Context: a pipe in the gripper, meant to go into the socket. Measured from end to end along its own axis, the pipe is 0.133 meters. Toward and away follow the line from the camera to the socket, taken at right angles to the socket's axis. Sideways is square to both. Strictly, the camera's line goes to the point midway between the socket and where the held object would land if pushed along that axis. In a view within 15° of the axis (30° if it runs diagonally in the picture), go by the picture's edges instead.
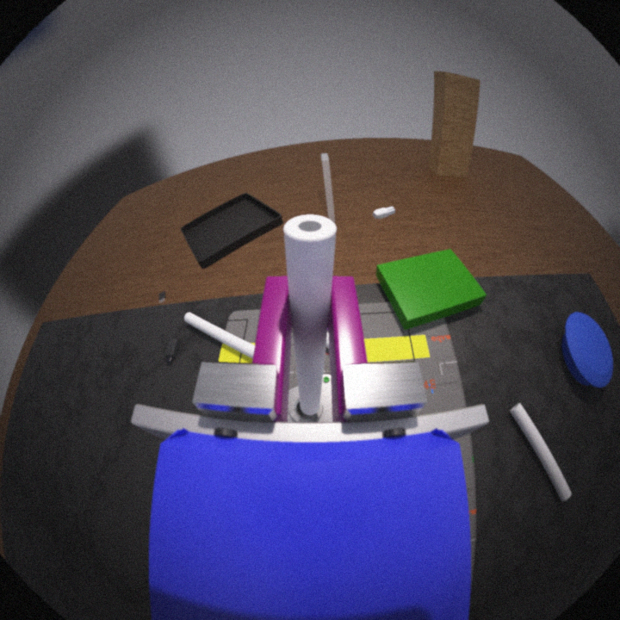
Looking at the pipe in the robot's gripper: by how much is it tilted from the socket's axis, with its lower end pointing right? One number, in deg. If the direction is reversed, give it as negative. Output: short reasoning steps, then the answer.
Lower end at (309, 405)
50 mm back along its center line: (309, 375)
If it were straight, that would be at (296, 382)
The difference has a component of 15.4 px right
At about 1.96 px/mm, that's 15.4 / 1.96 = 7.9 mm
Its rear end leans asin(7.9 / 50) = 9° that way, so its lower end points left
=> -9
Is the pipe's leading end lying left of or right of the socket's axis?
right
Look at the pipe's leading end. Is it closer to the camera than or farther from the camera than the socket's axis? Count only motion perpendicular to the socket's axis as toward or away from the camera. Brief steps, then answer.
Lower end at (309, 405), socket at (305, 407)
Gap along the axis ≈ 11.6 mm
Pushed straight in, it lands at (312, 409)
Its miss has a component of 5.0 px closer to the camera
Scale that way ≈ 1.29 px/mm
Offset = 5.0 / 1.29 = 3.9 mm
=> closer
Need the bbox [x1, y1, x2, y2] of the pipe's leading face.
[300, 397, 319, 414]
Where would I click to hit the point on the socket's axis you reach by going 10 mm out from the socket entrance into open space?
(303, 404)
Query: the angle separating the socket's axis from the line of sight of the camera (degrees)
16
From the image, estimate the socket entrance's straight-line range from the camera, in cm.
18.5 cm
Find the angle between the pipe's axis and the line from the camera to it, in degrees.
18
